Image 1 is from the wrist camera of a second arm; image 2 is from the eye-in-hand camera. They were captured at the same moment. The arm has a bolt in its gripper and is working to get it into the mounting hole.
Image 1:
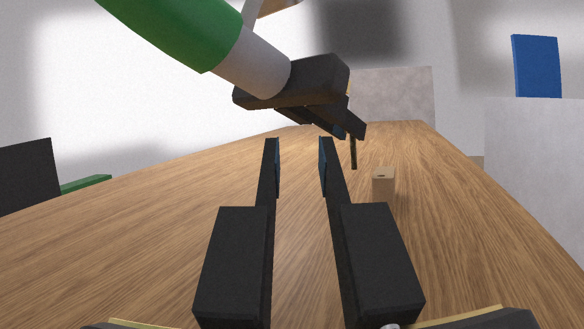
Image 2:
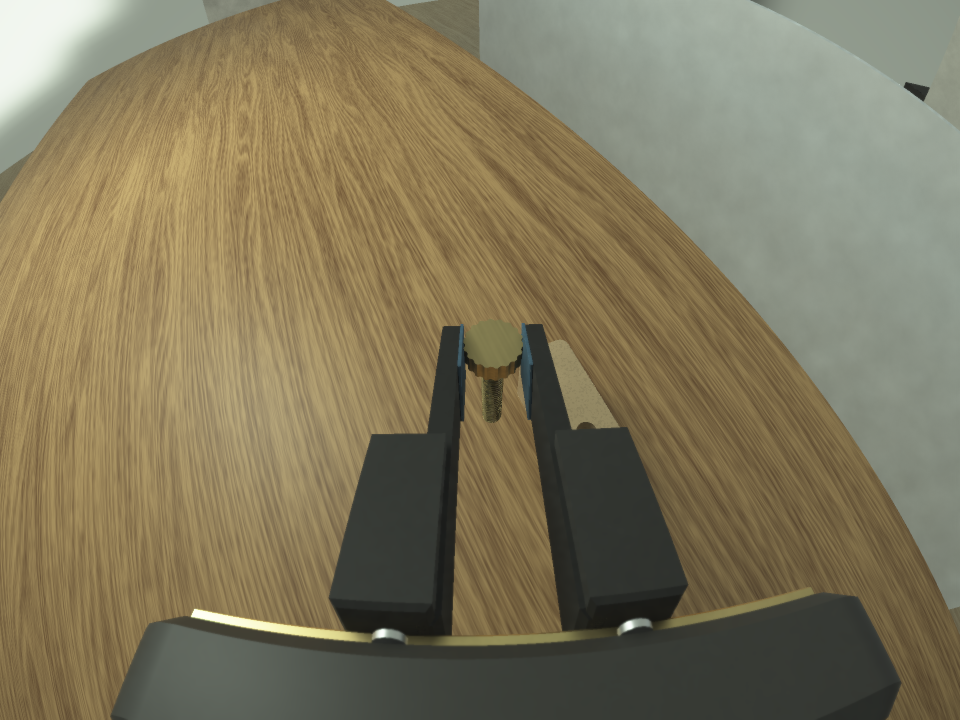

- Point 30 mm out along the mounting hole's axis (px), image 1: [380, 148]
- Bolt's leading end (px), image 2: [491, 414]
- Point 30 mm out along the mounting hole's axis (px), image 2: [601, 395]
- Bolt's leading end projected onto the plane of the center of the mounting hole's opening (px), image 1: [354, 171]
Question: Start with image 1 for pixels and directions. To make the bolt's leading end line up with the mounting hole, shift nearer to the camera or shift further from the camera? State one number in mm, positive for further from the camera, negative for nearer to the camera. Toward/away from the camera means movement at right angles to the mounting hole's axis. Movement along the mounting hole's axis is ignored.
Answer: -25.5
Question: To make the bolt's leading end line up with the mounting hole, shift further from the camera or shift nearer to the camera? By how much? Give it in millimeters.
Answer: 25.5 mm nearer
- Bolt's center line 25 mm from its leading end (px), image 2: [492, 383]
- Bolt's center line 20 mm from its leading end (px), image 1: [353, 152]
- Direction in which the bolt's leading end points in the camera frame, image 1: [0.09, 0.98, 0.20]
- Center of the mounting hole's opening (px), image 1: [381, 175]
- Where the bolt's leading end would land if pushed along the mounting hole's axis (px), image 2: [491, 417]
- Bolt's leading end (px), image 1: [354, 169]
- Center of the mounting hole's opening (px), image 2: [586, 431]
